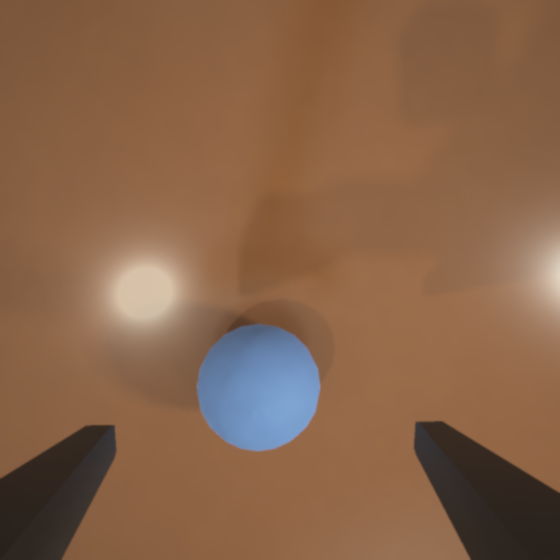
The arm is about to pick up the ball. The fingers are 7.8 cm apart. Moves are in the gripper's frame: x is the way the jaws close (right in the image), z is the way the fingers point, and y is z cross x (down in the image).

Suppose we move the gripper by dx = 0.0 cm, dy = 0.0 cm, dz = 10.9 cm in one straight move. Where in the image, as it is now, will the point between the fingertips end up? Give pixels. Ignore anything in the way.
[266, 321]

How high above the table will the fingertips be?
-1.2 cm

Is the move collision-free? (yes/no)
no

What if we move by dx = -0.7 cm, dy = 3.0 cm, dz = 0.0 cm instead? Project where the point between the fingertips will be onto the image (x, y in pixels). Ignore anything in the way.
[240, 537]

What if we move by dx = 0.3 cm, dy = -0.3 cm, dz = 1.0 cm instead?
[277, 408]

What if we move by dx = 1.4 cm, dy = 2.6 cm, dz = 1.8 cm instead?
[309, 480]

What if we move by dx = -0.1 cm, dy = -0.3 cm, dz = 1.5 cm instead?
[262, 400]

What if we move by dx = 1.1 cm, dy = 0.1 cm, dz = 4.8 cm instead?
[294, 369]

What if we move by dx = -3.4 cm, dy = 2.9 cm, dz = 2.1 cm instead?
[159, 484]

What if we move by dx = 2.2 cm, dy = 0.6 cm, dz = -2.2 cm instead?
[370, 516]
